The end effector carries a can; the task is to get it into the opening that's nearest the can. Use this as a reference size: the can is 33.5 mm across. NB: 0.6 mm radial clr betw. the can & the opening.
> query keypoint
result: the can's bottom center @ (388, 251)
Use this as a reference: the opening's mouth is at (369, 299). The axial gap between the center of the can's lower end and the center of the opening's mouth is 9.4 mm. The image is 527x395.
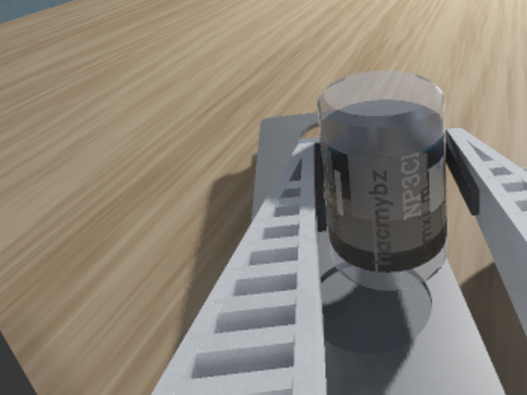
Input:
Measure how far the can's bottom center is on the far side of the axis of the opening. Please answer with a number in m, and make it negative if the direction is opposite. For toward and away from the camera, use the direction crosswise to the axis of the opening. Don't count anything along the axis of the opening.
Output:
0.0078

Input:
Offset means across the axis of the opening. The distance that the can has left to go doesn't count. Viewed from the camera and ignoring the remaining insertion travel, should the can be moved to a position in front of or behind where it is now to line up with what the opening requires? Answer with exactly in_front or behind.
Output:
in_front

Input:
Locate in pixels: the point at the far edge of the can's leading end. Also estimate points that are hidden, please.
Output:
(385, 219)

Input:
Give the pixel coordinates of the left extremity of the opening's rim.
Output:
(308, 302)

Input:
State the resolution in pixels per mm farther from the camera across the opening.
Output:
2.8

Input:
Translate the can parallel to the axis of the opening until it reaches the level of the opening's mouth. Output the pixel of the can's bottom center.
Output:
(390, 278)

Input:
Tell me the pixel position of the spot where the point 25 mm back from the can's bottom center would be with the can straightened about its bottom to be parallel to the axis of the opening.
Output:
(384, 176)
